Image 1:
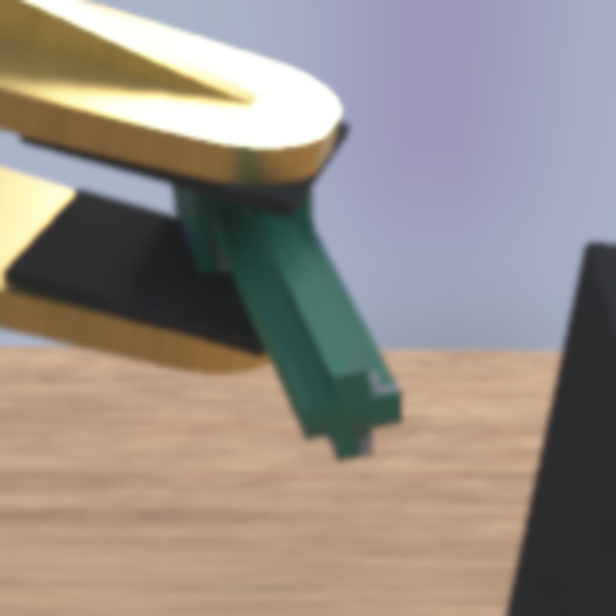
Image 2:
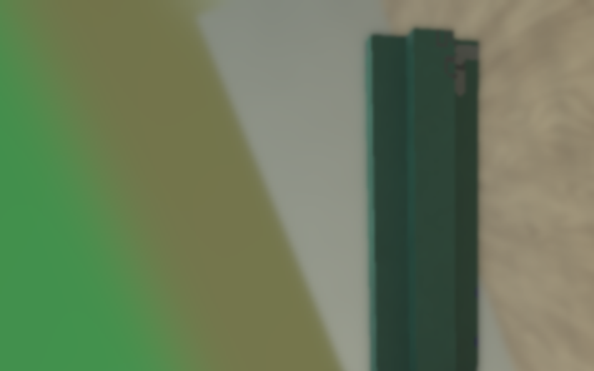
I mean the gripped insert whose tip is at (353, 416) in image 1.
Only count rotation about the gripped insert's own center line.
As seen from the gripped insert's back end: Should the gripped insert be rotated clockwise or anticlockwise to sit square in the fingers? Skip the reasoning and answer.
Anticlockwise
